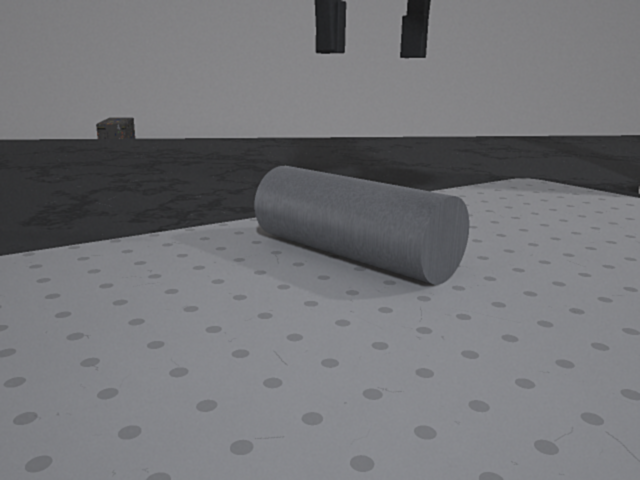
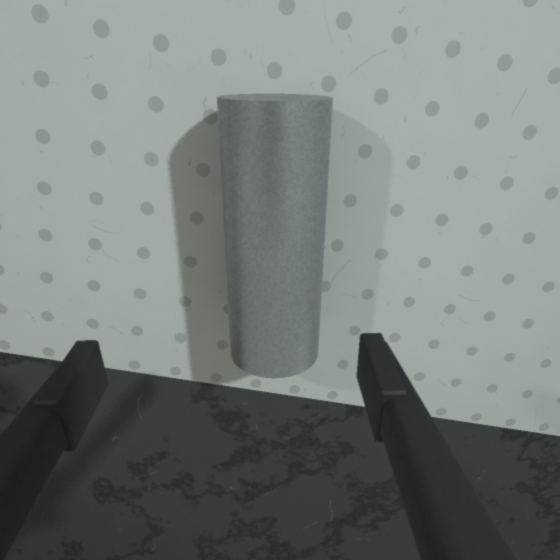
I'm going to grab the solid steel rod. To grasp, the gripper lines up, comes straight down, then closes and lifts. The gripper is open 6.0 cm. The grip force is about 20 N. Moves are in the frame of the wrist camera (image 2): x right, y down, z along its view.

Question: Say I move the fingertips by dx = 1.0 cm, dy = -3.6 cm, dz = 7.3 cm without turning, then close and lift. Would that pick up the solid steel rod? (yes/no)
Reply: yes

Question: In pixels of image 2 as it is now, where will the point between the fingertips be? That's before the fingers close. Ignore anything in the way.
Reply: [275, 237]

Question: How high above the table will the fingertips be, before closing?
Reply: 1.6 cm

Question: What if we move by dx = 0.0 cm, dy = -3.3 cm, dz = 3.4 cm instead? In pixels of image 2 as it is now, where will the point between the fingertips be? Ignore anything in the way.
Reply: [243, 233]

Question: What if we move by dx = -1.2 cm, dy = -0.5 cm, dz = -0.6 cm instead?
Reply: [175, 341]
